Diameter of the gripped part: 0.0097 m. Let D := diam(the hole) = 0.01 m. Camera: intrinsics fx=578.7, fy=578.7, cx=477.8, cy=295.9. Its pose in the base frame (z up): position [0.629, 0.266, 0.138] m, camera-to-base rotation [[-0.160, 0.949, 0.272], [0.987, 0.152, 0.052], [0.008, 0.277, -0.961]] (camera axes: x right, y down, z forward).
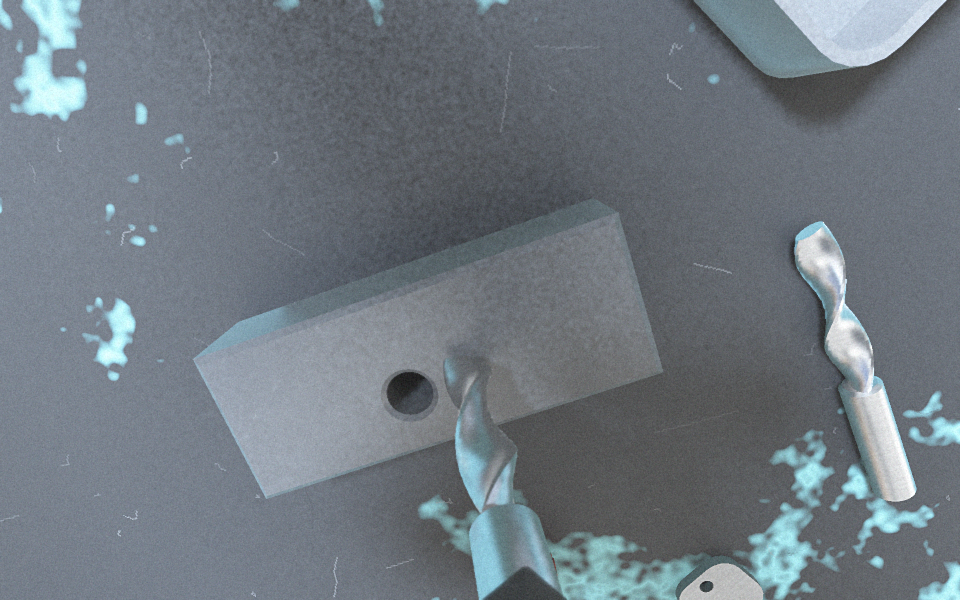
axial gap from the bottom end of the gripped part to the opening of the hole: 3 mm
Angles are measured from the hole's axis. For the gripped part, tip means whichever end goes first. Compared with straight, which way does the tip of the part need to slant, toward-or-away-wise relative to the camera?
Away from the camera
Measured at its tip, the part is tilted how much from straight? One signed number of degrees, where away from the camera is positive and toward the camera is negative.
-7°
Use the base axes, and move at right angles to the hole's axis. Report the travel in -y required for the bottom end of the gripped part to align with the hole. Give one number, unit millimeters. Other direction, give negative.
11
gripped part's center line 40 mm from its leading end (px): [500, 511]
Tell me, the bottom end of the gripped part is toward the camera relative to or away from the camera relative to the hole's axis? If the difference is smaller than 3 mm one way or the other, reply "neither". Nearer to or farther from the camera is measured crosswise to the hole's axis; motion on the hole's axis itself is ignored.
toward
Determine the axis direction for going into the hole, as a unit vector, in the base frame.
[0.00, 0.00, -1.00]
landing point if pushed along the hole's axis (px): [466, 359]
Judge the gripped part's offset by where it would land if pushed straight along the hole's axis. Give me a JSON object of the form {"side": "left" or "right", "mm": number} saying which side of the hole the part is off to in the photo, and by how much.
{"side": "right", "mm": 11}
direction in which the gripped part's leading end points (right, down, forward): [-0.14, -0.40, 0.91]
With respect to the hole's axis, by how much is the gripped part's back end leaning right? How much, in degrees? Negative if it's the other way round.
9
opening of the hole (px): [409, 395]
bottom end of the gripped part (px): [466, 365]
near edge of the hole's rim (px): [412, 374]
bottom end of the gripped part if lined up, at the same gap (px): [407, 402]
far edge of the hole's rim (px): [406, 416]
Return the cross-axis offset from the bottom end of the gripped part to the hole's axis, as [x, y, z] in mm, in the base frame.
[10.0, -10.6, 0.0]
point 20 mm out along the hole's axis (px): [397, 445]
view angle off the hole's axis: 26°
